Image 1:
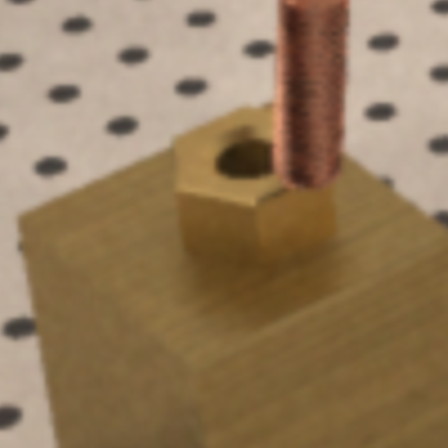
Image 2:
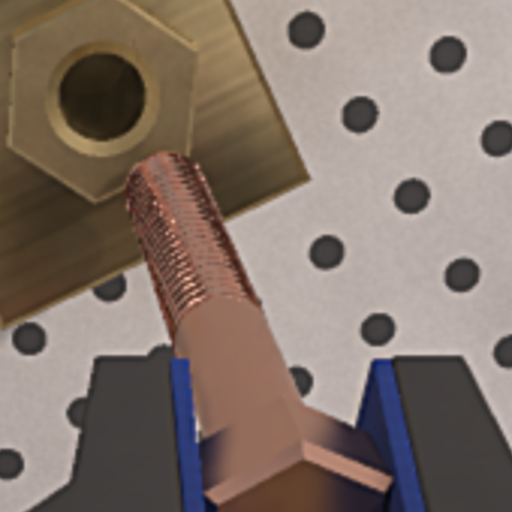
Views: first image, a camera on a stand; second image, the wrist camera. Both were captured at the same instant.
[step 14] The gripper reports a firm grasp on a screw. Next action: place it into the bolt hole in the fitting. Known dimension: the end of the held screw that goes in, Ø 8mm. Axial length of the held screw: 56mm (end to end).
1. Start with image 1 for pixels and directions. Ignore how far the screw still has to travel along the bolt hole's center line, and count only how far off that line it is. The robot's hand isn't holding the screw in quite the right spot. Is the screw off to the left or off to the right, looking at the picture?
It's off to the right.

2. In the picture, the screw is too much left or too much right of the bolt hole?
Too much right

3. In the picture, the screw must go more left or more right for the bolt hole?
More left

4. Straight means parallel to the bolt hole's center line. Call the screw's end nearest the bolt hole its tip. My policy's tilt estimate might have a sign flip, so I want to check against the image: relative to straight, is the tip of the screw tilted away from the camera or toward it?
The tip is tilted away from the camera.

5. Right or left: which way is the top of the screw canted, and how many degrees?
Right, 5 degrees

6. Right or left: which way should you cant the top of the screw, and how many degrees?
Left, 5 degrees

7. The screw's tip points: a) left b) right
a

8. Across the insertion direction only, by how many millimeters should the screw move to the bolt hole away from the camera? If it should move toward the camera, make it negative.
+7.9 mm
